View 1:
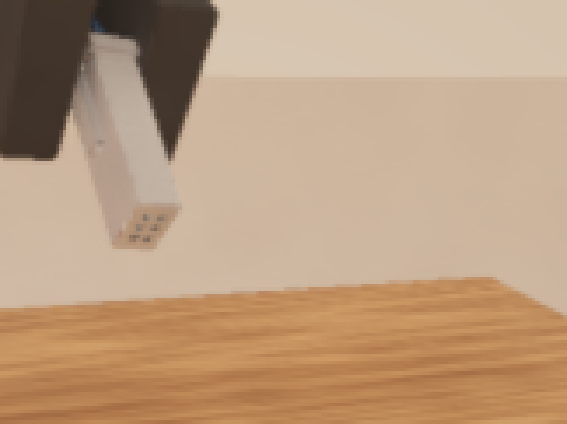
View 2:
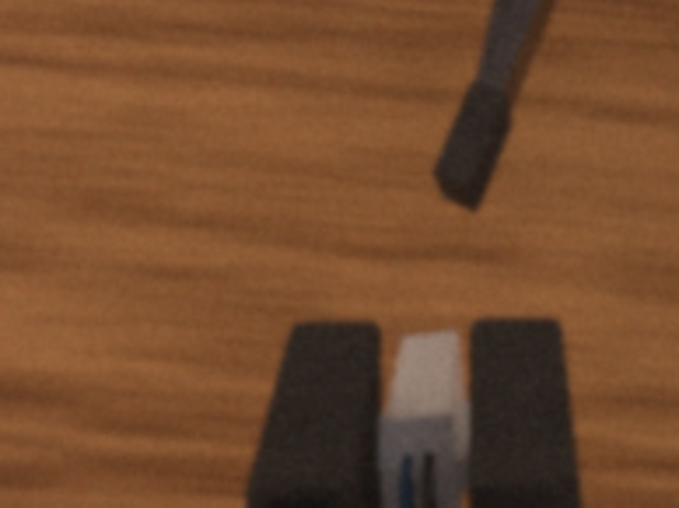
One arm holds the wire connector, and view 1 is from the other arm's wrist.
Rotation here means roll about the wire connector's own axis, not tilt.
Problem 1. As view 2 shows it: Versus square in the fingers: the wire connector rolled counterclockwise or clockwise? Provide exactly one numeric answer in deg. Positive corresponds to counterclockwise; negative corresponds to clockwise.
5
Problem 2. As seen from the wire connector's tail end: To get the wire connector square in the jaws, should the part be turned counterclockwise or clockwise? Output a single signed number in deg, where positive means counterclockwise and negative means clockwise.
-5
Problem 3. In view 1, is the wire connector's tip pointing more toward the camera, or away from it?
Toward
